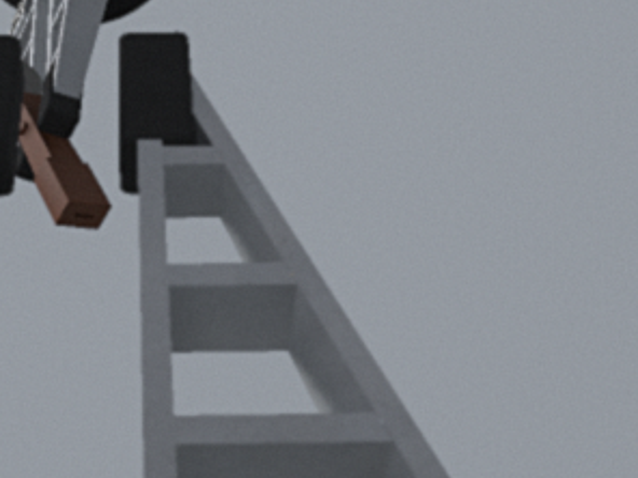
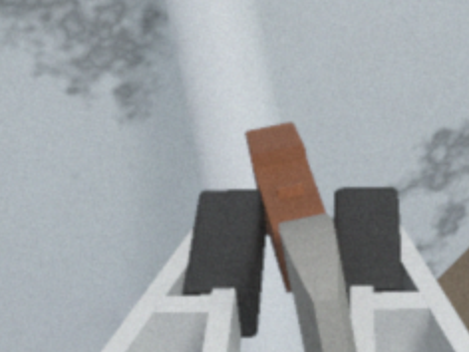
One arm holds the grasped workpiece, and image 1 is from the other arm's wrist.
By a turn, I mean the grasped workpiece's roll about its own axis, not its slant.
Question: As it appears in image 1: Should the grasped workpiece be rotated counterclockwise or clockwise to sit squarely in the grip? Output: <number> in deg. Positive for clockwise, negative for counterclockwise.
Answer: -9
